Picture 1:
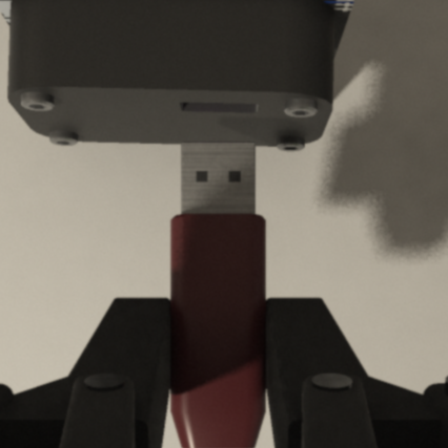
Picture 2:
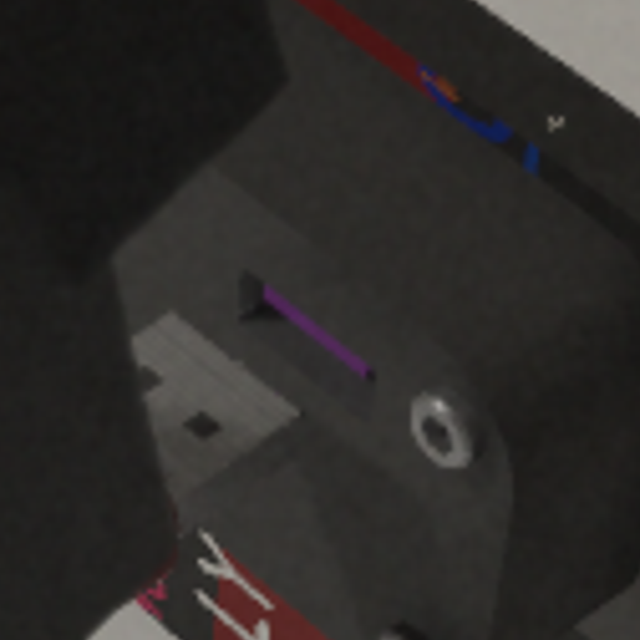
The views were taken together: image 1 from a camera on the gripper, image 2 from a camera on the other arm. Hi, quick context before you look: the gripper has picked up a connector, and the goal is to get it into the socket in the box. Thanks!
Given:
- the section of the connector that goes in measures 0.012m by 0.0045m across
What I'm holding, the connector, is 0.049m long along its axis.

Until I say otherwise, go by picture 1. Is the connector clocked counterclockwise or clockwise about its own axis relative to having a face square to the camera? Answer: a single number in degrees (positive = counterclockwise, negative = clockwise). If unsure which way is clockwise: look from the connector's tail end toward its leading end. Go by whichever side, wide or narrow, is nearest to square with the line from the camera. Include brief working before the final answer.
Across its leading end, its midline runs from [181, 144] to [254, 144]
Square to the camera, that would run from [181, 144] to [254, 144]
So it's rolled about 0°
Answer: 0
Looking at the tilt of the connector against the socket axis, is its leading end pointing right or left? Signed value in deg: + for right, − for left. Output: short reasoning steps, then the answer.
Leading end at [218, 144]
30 mm back along its center line: [218, 327]
If it were straight, that would be at [213, 327]
The difference has a component of 5.0 px right
At about 6.15 px/mm, that's 5.0 / 6.15 = 0.8 mm
Its tail end leans asin(0.8 / 30) = 2° that way, so its leading end points left
Answer: -2
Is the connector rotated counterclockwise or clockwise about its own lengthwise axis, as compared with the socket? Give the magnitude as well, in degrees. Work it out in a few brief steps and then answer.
Across its leading end, its midline runs from [181, 144] to [254, 144]
Matched to the socket, that would run from [181, 144] to [255, 144]
So it's rolled about 1° clockwise
Answer: clockwise, 1°
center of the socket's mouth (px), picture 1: [219, 107]
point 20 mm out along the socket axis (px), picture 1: [215, 228]
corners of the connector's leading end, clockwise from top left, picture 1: [180, 141], [255, 141], [254, 148], [182, 148]
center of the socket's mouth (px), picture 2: [305, 346]
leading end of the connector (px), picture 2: [235, 383]
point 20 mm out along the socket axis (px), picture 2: [75, 491]
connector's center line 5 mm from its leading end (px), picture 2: [179, 420]
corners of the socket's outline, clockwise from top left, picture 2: [241, 264], [377, 373], [369, 428], [236, 320]
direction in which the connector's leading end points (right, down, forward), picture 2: [0.76, -0.48, 0.44]
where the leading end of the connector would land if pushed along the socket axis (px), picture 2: [306, 338]
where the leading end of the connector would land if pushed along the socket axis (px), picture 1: [219, 106]
